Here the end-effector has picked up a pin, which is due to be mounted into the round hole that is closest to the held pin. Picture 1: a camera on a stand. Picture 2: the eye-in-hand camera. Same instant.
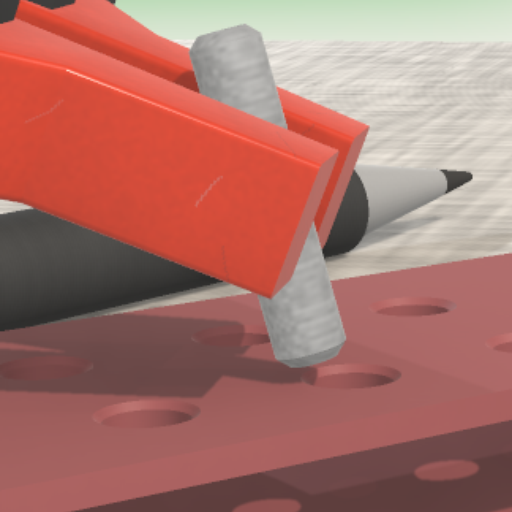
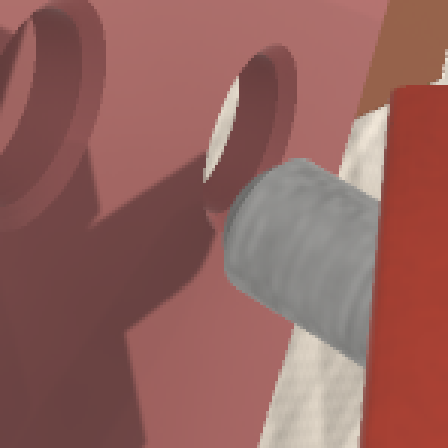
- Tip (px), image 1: (314, 360)
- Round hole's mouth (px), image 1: (351, 376)
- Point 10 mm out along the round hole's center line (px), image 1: (348, 268)
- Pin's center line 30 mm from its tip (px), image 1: (223, 37)
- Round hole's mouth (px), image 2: (252, 137)
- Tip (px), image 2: (255, 213)
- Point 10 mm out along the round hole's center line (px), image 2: (444, 198)
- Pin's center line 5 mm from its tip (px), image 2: (337, 261)
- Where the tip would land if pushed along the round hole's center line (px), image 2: (222, 202)
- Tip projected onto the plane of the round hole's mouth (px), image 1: (314, 378)
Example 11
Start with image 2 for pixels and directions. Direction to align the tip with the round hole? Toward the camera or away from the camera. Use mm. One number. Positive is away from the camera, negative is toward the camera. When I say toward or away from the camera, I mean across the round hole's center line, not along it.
0.9
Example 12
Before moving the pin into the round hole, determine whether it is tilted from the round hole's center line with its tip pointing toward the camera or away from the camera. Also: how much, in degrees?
Away, 10°
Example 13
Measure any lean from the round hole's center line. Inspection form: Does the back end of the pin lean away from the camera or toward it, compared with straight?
The back end leans 10° toward the camera.
